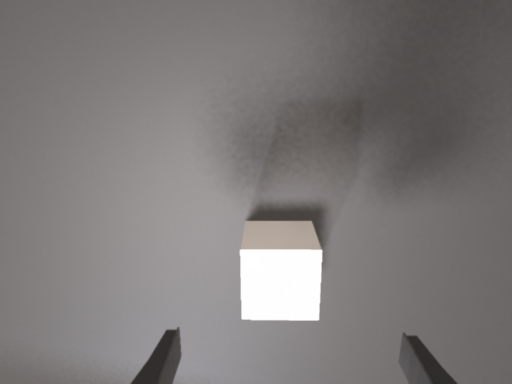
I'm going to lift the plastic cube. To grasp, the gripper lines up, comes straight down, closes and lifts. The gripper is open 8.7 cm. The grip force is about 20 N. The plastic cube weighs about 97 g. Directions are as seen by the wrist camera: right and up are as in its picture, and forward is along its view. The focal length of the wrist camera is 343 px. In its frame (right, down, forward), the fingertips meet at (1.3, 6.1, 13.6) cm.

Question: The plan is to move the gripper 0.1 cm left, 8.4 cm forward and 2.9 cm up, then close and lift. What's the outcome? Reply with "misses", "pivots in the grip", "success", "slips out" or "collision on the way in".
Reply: success
